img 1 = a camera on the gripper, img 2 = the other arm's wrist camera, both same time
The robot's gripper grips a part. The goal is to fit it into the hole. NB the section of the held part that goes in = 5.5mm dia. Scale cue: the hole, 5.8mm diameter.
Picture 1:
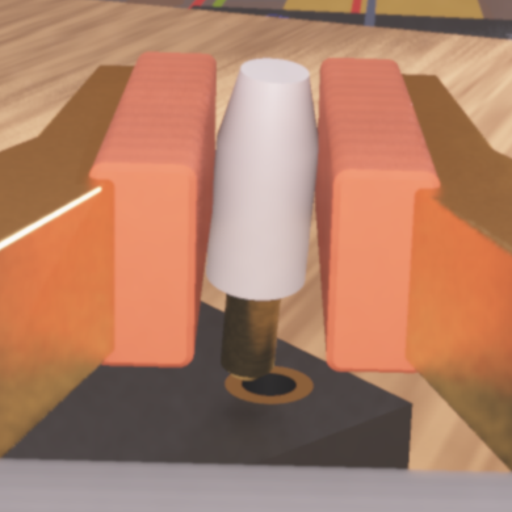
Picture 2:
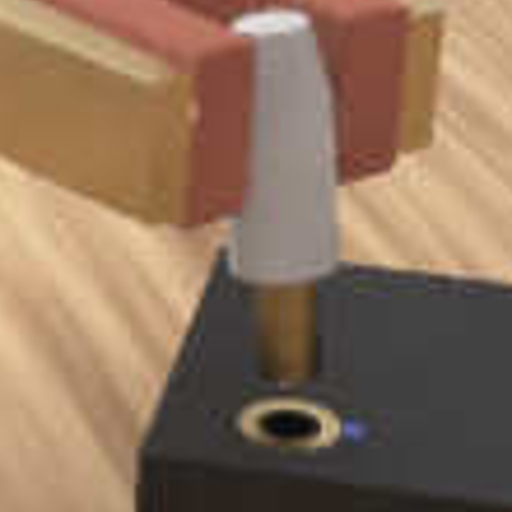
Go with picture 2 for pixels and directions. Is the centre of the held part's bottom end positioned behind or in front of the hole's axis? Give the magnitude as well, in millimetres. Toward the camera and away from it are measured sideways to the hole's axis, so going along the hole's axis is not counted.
behind, 3.7 mm

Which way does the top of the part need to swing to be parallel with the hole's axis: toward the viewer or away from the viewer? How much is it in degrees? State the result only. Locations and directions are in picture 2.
toward, 4°

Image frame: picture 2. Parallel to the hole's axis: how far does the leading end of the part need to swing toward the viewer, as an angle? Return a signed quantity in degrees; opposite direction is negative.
-4

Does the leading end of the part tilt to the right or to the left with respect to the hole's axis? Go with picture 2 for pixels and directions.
right

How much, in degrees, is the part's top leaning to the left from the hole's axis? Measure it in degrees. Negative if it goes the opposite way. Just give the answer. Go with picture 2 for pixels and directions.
+8

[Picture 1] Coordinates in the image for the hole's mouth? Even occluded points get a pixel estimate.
(269, 384)

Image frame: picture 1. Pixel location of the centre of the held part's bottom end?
(246, 369)

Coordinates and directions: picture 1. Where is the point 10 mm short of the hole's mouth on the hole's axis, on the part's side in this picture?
(271, 294)

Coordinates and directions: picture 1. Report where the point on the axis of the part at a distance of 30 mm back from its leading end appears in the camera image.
(272, 96)

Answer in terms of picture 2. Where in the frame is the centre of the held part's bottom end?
(291, 377)

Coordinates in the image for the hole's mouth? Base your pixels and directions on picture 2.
(289, 425)

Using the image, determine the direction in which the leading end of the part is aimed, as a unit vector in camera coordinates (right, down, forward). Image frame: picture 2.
[0.10, 0.87, 0.49]

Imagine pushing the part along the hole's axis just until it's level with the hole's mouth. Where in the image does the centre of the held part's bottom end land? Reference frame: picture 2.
(288, 405)

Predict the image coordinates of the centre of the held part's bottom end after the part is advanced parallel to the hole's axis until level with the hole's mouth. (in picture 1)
(245, 395)
